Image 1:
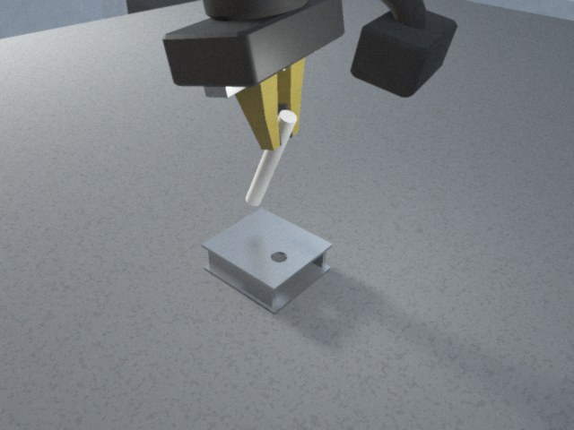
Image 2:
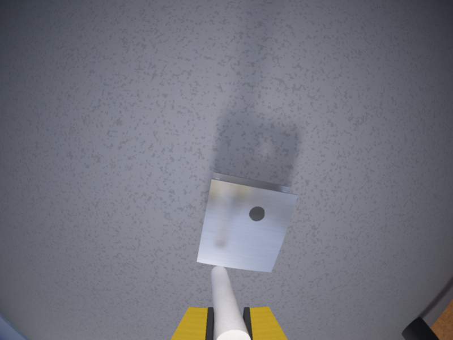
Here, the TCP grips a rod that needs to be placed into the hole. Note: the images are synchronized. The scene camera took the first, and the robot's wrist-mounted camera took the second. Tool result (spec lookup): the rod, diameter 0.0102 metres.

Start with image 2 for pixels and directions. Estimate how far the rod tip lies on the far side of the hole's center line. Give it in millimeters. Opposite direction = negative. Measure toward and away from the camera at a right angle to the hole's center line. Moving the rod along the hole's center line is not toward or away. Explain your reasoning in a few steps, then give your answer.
Image 2: leading end at (219, 273), hole at (257, 213)
Image 1: leading end at (253, 200), hole at (279, 257)
Let g be the gap along the axis, d the offset away from image 2's camera, and s the offset to the right in image 2
s ≈ -28.0 mm
In image 2 it looks 29.0 mm out along the axis: 0.43 g + 0.88 d + 0.22 s = 29.0
In image 1 it looks 37.9 mm out along the axis: 0.77 g + 0.26 d - 0.58 s = 37.9
Solving: g = 17.5 mm, d = 31.4 mm
=> +31.4
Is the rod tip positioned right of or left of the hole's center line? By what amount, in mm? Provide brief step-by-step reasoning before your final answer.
Leading end at (219, 273), hole at (257, 213)
Gap along the axis ≈ 17.3 mm
Pushed straight in, it lands at (219, 257)
Its miss has a component of 41.7 px left
Scale that way ≈ 1.49 px/mm
Offset = 41.7 / 1.49 = 28.0 mm
=> left, 28.0 mm
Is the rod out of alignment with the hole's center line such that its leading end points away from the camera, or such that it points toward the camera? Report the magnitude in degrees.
away, 23°
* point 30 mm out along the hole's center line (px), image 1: (279, 217)
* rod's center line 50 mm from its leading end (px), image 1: (274, 148)
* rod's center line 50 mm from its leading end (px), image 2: (225, 307)
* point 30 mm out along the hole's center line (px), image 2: (265, 237)
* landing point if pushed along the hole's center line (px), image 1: (253, 221)
